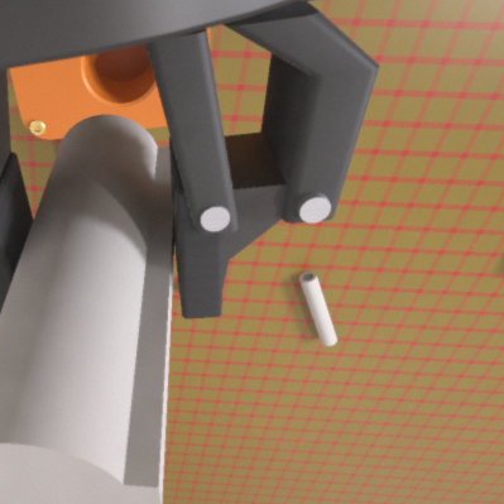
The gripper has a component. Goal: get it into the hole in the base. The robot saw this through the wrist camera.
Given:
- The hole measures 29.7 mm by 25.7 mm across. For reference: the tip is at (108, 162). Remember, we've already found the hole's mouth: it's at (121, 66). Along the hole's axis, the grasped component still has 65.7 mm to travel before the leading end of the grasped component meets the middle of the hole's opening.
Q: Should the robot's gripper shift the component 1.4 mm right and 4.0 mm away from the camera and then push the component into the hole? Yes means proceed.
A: No. That move goes the wrong way. Tilt the component's back end 4.3° right and 7.2° towards the camera, pivoting on its tip. Move the component 1.4 mm right and 4.0 mm towards the camera. Then push it straight in.

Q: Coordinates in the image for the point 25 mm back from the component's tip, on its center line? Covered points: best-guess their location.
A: (94, 227)

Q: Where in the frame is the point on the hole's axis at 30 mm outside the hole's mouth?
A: (119, 96)

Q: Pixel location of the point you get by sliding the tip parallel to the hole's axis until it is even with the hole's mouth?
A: (116, 78)
